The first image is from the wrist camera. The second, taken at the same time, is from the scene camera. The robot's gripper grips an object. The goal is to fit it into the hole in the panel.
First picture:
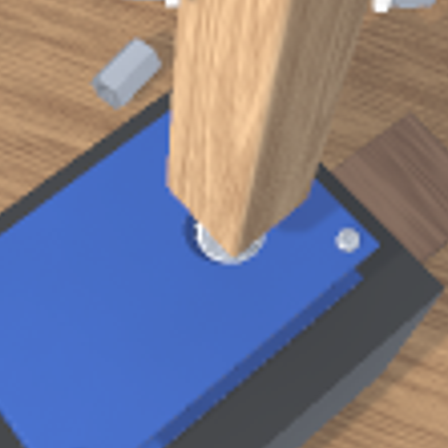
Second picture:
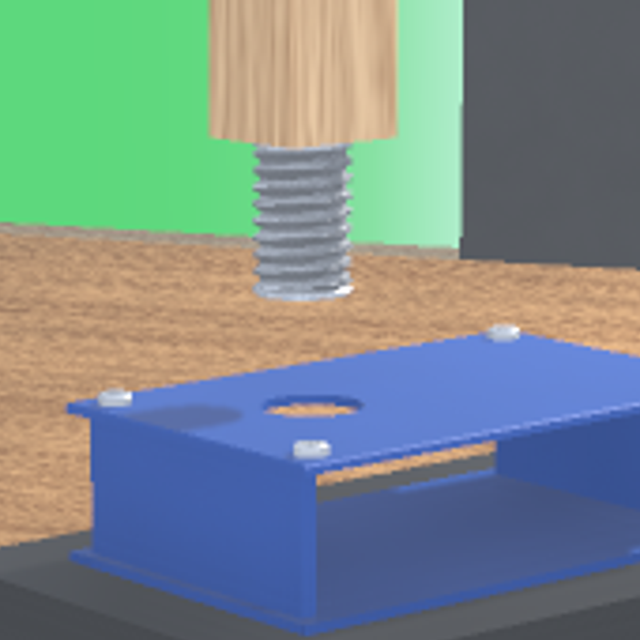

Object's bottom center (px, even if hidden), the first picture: (229, 230)
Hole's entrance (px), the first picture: (217, 230)
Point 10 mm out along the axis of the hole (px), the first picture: (220, 214)
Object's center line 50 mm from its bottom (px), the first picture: (247, 132)
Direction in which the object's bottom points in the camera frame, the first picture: [0.02, 0.45, 0.89]
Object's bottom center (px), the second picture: (302, 293)
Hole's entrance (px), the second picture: (311, 405)
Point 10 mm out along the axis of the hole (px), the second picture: (311, 341)
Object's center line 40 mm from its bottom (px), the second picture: (302, 28)
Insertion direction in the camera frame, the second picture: [0.02, 0.93, 0.36]
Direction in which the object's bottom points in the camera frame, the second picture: [0.01, 0.94, 0.34]
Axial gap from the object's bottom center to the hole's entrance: 16.2 mm
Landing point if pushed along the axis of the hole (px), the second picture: (302, 396)
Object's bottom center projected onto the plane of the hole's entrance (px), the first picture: (224, 256)
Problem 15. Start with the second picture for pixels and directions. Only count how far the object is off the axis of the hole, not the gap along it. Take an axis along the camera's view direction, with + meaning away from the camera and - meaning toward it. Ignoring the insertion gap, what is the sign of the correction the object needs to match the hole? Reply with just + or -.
-
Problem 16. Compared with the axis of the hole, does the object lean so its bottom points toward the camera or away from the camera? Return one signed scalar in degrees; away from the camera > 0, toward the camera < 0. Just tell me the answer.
-1
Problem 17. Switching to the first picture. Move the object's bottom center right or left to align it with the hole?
Left
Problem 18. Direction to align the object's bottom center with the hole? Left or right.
Left
